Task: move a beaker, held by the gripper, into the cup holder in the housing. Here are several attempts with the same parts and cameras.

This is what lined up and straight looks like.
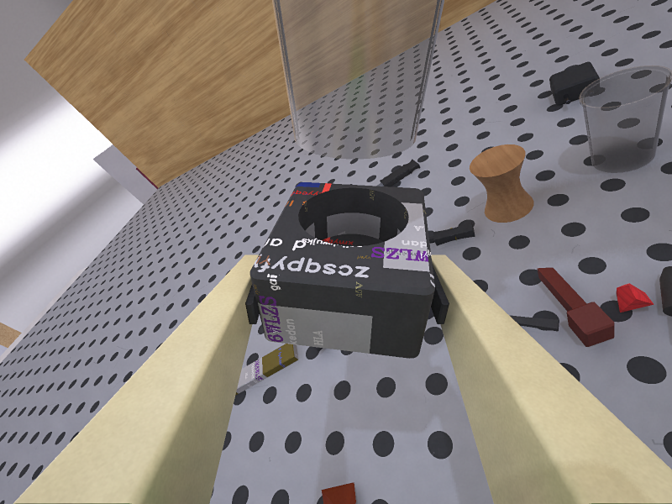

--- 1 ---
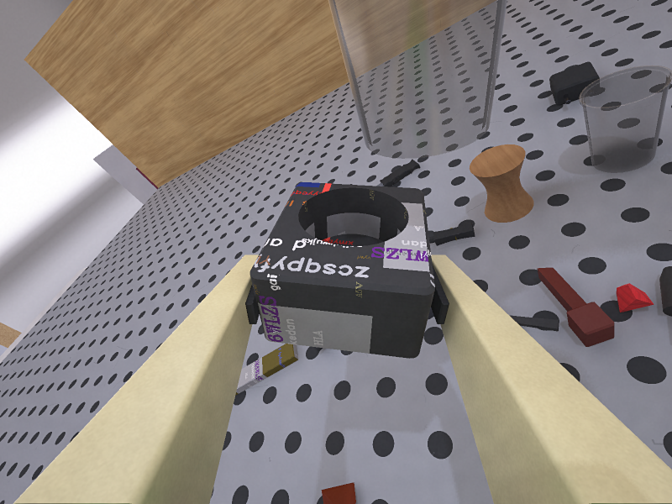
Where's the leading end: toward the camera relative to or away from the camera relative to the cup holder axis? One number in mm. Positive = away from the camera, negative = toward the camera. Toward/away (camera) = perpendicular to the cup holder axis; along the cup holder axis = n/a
5.1
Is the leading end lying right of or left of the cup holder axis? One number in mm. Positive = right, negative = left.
22.1
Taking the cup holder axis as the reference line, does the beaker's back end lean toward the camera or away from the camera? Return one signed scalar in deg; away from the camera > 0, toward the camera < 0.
-3.9
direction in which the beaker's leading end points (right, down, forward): [0.23, 0.74, 0.63]

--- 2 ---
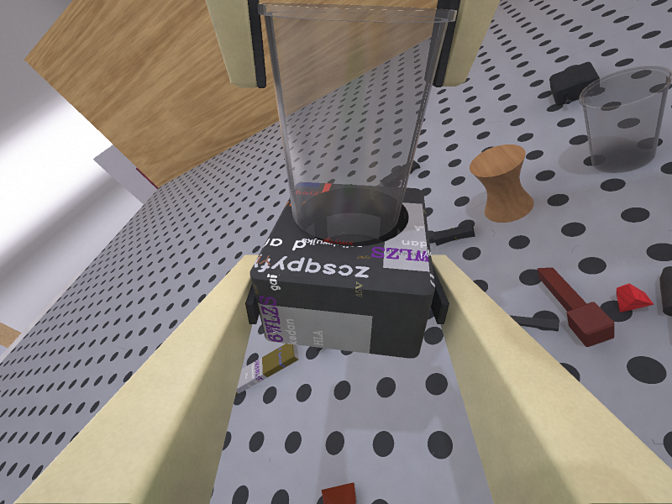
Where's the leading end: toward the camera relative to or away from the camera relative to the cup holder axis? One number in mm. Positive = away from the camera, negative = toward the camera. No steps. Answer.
-2.6
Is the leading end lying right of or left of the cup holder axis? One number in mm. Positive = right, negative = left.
-2.9
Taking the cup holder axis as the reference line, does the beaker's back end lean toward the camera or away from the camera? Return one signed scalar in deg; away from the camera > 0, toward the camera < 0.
0.3
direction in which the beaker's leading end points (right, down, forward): [-0.03, 0.79, 0.62]

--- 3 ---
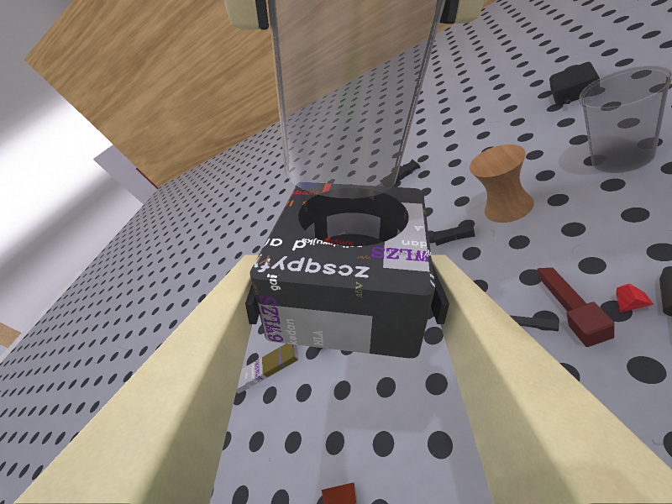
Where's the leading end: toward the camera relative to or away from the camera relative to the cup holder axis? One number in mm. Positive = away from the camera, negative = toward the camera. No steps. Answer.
0.7
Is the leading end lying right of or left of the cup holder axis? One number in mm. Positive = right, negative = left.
-4.6
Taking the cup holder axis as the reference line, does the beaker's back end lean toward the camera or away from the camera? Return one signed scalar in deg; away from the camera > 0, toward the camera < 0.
0.6
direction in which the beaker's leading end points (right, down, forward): [-0.07, 0.79, 0.61]

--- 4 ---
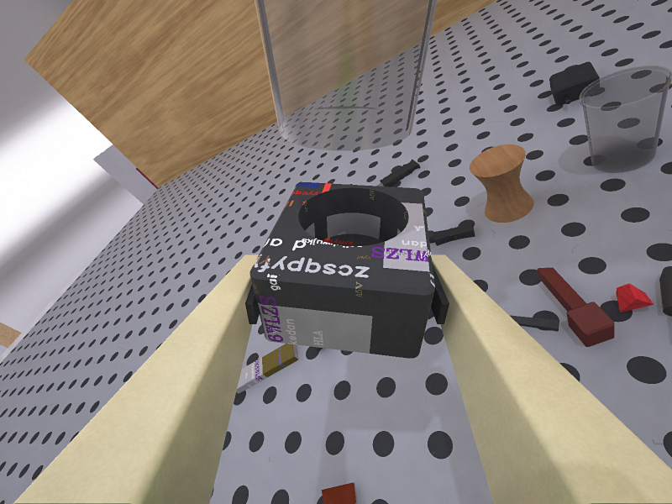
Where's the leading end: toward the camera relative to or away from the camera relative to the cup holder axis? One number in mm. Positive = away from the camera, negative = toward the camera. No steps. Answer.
-7.7
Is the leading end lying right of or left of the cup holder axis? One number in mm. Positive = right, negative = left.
-3.0
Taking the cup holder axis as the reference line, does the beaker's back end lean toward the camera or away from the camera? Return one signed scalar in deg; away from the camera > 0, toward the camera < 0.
0.0
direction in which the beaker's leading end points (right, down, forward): [0.02, 0.79, 0.62]

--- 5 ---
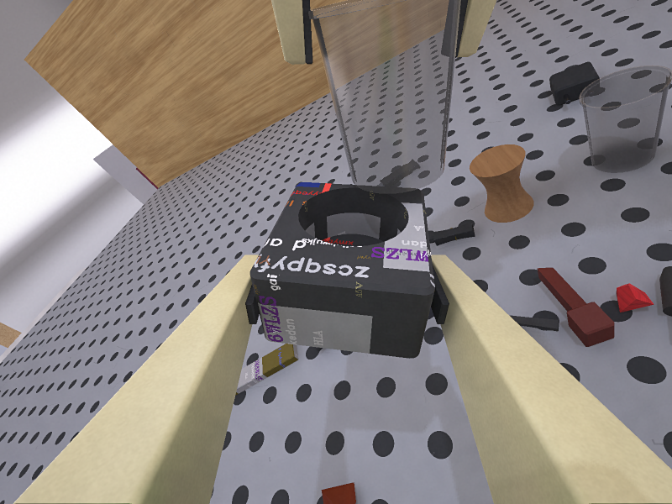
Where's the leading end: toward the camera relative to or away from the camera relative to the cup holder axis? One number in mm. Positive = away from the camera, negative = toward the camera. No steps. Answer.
27.1
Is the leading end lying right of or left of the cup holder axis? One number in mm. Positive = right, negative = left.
16.2
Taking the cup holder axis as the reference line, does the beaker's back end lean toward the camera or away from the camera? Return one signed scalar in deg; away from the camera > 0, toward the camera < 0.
-1.5
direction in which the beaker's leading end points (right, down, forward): [0.18, 0.77, 0.61]
